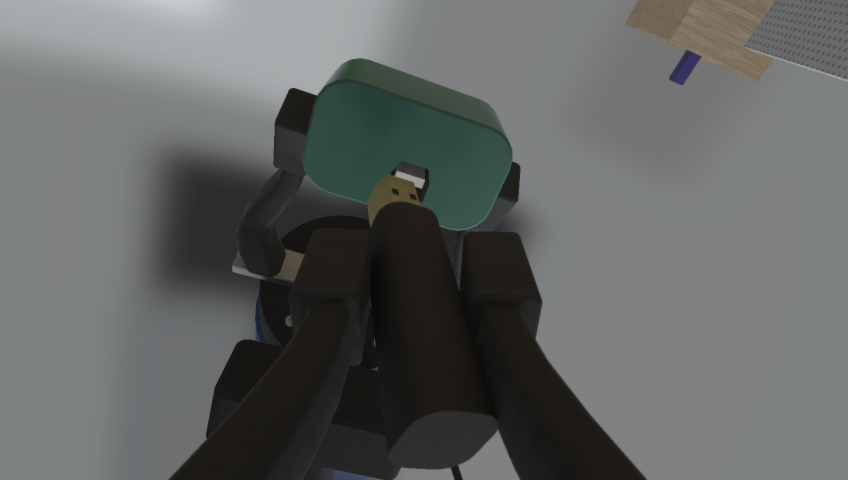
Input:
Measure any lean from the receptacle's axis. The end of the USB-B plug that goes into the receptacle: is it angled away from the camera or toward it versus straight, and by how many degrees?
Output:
Toward the camera, 8.7°
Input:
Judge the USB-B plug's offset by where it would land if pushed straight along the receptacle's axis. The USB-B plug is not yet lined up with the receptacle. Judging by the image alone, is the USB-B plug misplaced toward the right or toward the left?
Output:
Toward the left
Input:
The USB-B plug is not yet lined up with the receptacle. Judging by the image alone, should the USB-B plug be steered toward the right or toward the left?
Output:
Toward the right
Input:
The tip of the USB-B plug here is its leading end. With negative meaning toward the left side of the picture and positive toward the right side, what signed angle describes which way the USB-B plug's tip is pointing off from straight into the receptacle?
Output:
-10.1°
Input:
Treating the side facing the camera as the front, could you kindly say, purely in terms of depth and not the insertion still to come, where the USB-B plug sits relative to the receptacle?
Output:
In front of it
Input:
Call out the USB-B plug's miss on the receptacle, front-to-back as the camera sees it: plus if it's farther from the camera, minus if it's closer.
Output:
-1.9 mm
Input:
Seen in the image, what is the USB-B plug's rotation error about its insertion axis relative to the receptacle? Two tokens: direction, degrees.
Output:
clockwise 5.3
